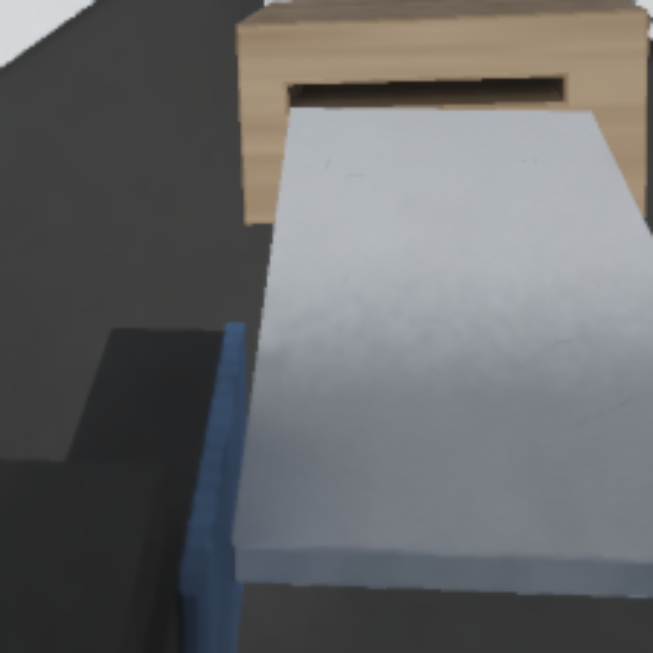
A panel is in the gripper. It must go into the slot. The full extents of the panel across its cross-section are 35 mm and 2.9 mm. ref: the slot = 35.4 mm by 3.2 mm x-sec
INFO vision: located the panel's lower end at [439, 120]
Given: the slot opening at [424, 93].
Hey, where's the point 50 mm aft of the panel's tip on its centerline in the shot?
[469, 300]

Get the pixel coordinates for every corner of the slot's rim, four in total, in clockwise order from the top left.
[287, 85], [565, 76], [565, 102], [288, 110]

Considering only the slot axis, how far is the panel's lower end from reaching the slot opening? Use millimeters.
Unclear when looking along the axis: roughly 14 to 34 mm. A side view would help.

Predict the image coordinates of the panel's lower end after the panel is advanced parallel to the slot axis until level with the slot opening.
[437, 103]

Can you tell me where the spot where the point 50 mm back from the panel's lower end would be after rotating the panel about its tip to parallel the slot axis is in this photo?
[448, 202]

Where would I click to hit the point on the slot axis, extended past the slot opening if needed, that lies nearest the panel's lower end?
[425, 110]

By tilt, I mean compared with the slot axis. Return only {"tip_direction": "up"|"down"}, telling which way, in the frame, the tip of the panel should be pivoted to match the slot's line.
{"tip_direction": "down"}

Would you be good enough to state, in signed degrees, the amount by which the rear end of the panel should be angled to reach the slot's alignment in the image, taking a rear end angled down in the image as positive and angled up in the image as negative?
-10.1°

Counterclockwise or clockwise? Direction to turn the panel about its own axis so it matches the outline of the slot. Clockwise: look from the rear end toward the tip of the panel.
Counterclockwise

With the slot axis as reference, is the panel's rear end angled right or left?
Right

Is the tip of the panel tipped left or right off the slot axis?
Left

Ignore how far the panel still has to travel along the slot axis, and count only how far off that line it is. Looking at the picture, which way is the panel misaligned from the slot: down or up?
Down
